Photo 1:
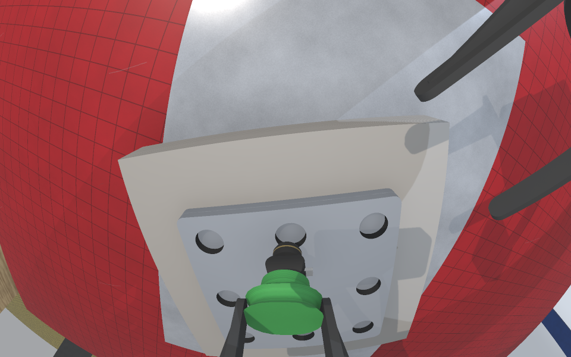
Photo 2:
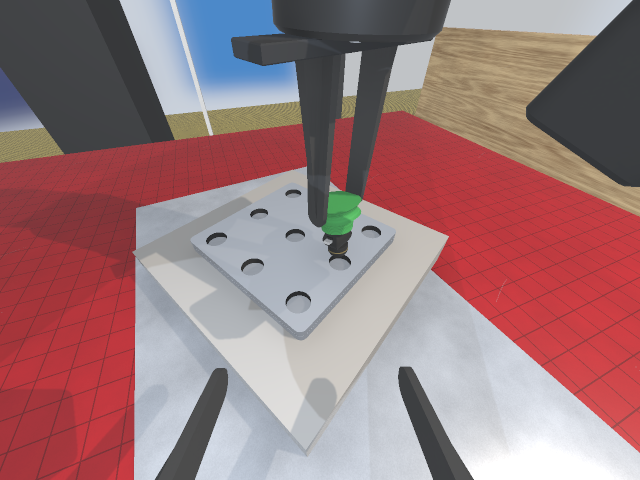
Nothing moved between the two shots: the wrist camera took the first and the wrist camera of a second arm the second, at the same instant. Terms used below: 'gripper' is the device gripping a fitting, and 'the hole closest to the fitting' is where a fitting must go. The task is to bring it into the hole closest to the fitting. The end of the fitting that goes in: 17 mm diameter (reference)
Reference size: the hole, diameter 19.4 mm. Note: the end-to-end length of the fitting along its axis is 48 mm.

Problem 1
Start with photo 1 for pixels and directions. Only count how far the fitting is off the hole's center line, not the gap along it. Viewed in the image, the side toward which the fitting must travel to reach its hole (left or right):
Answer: Right
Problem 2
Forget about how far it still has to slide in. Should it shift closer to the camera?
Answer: Yes
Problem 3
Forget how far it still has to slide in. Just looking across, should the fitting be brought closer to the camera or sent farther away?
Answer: closer
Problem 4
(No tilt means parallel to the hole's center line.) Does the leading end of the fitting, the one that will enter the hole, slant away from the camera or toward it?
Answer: toward
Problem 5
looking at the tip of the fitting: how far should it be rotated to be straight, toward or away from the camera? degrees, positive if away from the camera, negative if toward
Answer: +10°
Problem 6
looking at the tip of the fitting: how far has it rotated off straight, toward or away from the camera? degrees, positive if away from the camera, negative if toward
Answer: -10°
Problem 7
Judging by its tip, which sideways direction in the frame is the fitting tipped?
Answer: Right
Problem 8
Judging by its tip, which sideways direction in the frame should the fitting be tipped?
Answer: Left
